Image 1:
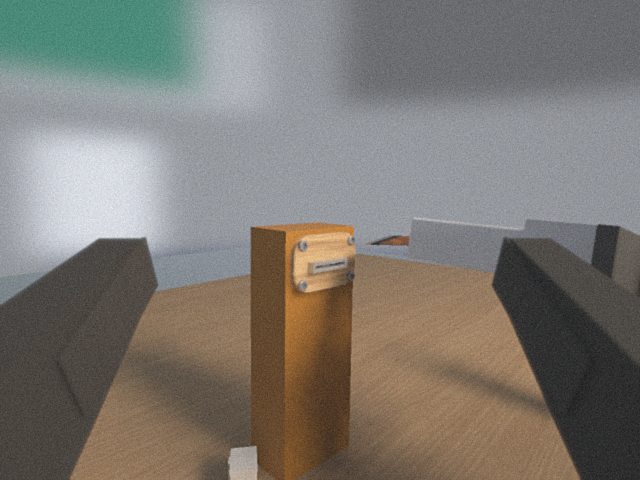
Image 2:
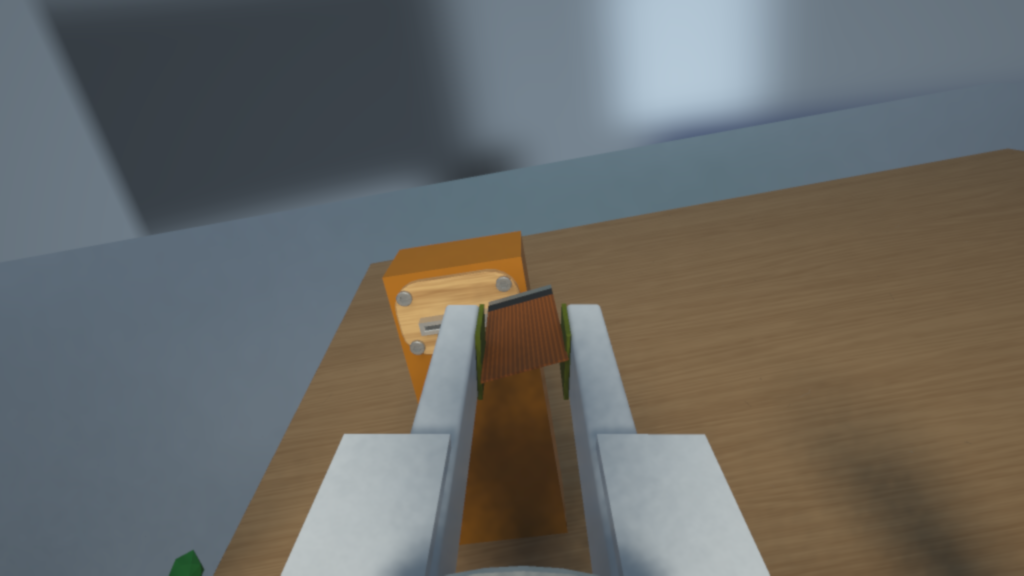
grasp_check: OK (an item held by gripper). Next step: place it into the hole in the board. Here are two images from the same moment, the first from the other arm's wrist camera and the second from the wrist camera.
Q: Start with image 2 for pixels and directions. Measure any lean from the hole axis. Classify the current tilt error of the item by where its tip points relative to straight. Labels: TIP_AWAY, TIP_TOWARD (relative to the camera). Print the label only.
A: TIP_AWAY
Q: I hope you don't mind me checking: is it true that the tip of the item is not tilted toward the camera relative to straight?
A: Yes
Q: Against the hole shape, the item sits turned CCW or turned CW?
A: CCW
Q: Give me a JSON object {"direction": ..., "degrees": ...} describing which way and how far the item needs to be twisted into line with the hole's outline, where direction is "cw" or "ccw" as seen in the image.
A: {"direction": "cw", "degrees": 7}
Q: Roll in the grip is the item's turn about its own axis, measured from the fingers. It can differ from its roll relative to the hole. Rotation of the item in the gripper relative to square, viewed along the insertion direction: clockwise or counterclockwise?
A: Counterclockwise
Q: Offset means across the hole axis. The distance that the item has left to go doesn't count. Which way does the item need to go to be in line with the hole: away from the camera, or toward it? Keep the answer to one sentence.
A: It needs to go away from the camera.
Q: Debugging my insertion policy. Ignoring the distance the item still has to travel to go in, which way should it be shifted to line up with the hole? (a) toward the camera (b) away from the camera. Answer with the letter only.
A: b
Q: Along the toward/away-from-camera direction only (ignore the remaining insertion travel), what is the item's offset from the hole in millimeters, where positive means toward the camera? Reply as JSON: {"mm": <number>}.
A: {"mm": 21.7}
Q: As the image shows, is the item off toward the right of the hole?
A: Yes
